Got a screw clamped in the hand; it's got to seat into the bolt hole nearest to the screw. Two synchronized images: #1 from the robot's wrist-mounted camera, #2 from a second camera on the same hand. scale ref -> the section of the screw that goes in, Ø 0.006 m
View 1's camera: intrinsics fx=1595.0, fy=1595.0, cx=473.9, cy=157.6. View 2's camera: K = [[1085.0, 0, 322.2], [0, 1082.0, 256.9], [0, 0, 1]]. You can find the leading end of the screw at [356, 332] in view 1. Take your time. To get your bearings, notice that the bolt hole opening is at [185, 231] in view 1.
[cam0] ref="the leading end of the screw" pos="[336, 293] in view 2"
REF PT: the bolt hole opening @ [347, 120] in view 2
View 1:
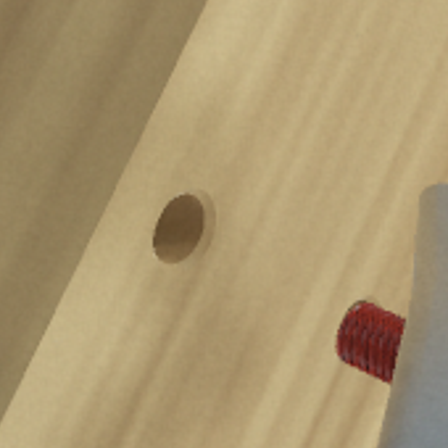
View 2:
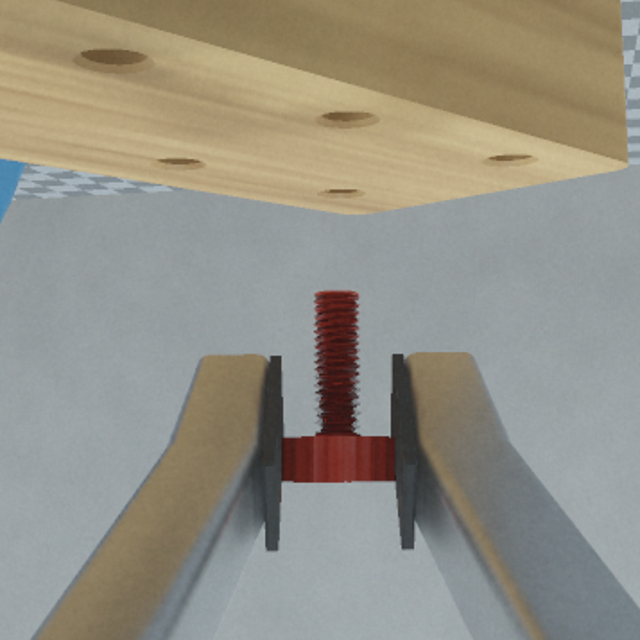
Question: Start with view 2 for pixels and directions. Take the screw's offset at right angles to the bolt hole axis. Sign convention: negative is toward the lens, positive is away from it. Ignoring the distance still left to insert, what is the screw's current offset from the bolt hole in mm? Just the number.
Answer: -2.5
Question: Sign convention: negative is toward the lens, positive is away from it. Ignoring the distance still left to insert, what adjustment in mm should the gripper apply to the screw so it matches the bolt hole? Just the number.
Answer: 2.5
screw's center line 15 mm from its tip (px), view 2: [337, 412]
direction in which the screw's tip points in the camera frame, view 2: [-0.01, -0.98, 0.19]
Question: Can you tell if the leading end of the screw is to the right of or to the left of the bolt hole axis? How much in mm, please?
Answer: 1.7 mm left
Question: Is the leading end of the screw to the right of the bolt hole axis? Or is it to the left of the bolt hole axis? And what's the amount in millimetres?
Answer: 1.7 mm left
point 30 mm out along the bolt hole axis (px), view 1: [432, 326]
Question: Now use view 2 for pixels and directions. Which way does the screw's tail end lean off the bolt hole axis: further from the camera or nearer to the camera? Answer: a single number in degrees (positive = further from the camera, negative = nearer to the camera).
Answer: -3
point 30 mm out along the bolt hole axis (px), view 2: [350, 347]
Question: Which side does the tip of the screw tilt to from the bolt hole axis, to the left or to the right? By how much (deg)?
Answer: 0°
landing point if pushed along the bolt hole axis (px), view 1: [168, 257]
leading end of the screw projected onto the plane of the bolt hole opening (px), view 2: [334, 115]
